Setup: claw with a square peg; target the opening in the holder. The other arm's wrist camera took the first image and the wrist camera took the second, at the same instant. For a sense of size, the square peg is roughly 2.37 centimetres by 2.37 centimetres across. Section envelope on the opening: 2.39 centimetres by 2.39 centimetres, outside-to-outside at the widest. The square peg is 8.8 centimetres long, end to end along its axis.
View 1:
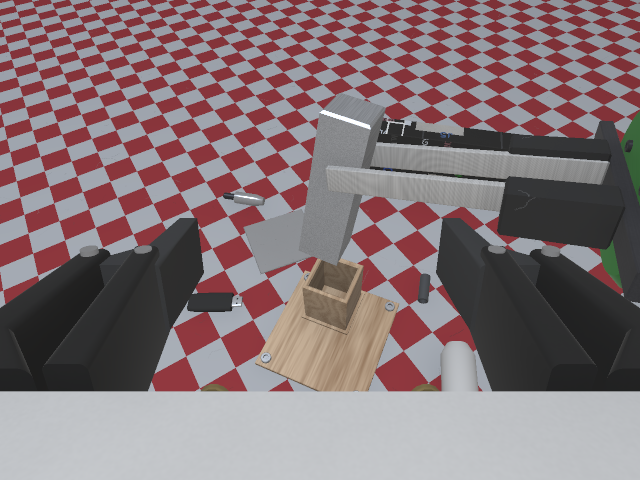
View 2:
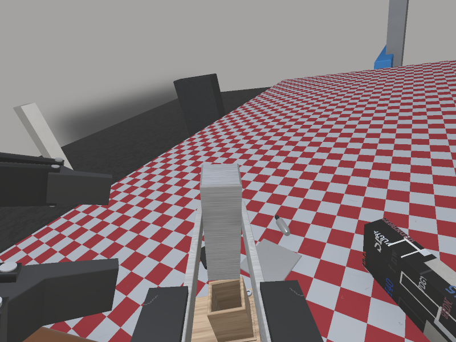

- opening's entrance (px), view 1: [333, 276]
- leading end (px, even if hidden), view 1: [324, 246]
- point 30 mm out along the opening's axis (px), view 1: [333, 247]
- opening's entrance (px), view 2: [225, 294]
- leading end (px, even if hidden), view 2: [223, 266]
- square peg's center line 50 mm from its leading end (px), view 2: [222, 220]
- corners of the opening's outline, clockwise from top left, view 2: [211, 283], [239, 279], [241, 306], [210, 311]
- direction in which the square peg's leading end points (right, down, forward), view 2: [0.00, 0.84, 0.53]
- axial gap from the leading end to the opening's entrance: 23 mm
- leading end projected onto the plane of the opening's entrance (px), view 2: [229, 285]
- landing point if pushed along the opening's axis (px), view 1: [325, 268]

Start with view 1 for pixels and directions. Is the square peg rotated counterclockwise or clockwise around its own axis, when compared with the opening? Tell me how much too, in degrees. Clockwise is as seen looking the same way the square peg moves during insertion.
counterclockwise, 1°

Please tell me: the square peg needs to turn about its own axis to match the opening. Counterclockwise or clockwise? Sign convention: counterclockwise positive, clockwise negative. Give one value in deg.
-1

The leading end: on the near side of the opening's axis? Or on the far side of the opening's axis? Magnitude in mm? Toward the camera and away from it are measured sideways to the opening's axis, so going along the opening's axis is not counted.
far side, 6 mm

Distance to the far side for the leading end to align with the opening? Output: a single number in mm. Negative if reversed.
-6

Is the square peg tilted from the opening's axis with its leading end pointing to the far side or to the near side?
near side

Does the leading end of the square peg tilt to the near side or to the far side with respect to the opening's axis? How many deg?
near side, 8°

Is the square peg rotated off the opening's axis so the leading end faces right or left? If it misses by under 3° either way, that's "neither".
left

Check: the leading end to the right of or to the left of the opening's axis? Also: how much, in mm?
left, 5 mm

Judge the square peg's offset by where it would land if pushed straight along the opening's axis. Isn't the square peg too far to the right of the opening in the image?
No
